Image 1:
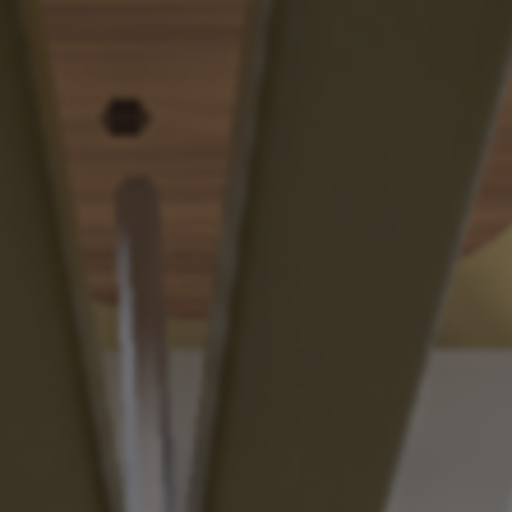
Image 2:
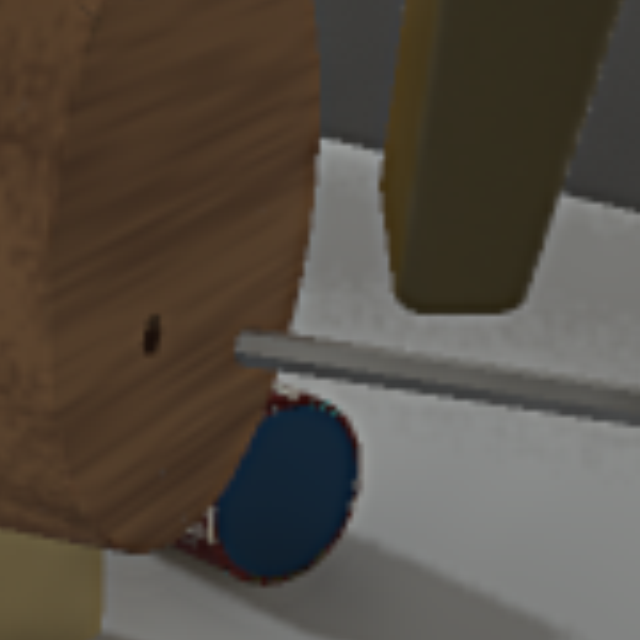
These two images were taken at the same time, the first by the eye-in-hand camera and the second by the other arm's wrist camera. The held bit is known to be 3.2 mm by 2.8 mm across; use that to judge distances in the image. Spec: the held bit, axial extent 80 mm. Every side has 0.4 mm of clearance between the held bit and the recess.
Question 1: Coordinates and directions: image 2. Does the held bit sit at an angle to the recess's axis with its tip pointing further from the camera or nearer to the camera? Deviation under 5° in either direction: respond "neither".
neither
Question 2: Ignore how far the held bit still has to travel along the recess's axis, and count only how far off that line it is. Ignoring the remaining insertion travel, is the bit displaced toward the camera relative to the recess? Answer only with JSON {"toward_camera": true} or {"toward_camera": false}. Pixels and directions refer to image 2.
{"toward_camera": false}
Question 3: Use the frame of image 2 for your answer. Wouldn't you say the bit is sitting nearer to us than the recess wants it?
No
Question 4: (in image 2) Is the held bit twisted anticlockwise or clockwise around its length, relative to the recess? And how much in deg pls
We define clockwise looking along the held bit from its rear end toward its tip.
Hard to tell from this view: probably between 15° clockwise and 15° anticlockwise. I'd look again from closer, or from another side.
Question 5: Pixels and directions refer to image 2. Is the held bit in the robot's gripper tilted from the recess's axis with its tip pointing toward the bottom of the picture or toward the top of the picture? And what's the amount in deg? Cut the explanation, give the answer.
0°
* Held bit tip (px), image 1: (137, 188)
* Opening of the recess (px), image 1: (125, 118)
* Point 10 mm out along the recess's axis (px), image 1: (126, 215)
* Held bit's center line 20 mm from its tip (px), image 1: (146, 395)
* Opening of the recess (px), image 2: (152, 335)
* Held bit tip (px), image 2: (240, 345)
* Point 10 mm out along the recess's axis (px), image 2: (267, 353)
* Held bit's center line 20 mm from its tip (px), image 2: (481, 382)
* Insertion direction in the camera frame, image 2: [-0.89, -0.18, 0.42]
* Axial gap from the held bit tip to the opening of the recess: 7.3 mm
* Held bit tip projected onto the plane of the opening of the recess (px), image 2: (156, 332)
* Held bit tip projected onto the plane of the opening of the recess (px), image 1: (136, 117)
